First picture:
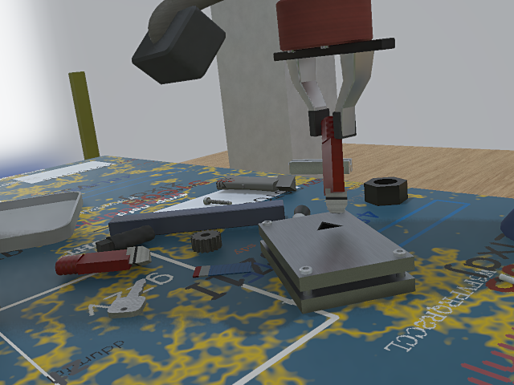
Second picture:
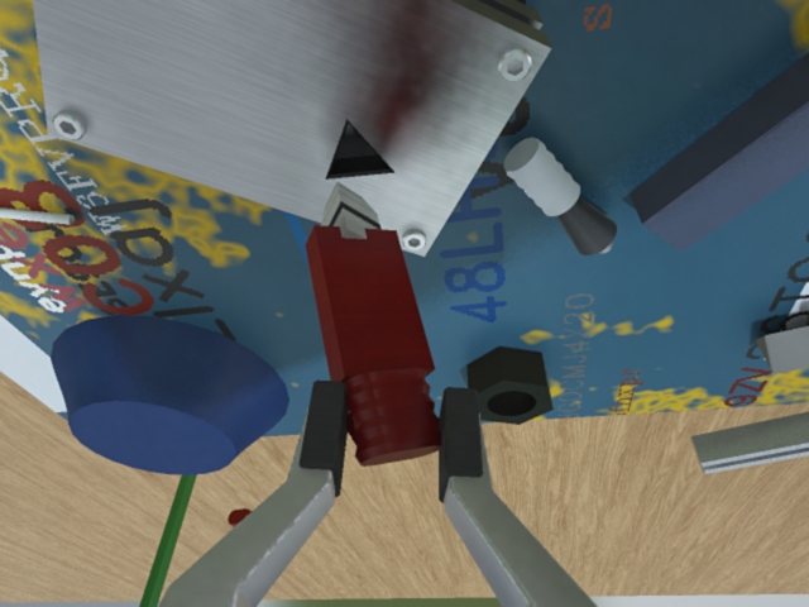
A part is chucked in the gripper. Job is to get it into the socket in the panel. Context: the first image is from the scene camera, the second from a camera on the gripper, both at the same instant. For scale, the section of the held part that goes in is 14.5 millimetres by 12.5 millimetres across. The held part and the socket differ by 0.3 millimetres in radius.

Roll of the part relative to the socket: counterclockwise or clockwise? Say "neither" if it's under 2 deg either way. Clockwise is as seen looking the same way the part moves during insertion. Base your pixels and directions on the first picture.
neither

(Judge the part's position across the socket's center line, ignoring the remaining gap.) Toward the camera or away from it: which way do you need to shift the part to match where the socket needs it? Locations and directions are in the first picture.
Toward

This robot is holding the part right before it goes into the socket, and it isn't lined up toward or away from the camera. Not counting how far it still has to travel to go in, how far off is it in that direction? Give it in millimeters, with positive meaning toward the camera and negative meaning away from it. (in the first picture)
-0.8 mm

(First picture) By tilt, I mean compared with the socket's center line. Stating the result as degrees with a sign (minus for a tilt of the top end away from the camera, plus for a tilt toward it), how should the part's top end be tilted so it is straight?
+22°

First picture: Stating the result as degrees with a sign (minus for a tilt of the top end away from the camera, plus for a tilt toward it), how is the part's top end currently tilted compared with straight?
-22°

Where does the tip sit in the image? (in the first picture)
(335, 212)

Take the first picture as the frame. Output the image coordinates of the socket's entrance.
(327, 225)

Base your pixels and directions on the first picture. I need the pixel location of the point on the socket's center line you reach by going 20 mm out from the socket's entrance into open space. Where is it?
(325, 196)

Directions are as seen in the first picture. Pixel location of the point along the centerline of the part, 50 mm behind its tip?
(331, 138)

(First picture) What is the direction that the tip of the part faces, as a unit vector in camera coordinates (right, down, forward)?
[0.03, 0.99, -0.14]

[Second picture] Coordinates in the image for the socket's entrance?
(355, 158)

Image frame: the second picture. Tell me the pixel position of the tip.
(341, 194)

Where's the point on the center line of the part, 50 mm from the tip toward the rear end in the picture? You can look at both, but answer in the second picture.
(387, 391)

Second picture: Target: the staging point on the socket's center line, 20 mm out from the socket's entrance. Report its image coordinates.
(347, 209)

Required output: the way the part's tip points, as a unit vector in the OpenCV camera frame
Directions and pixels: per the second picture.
[-0.24, -0.88, 0.42]

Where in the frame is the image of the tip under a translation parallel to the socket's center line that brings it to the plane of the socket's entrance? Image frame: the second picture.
(345, 174)

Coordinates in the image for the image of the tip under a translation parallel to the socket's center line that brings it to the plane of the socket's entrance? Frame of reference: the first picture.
(335, 225)

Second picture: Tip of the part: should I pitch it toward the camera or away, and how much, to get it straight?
Away, 12°

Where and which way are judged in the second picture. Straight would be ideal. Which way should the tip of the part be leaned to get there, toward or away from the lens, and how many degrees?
Away from the lens, 12°
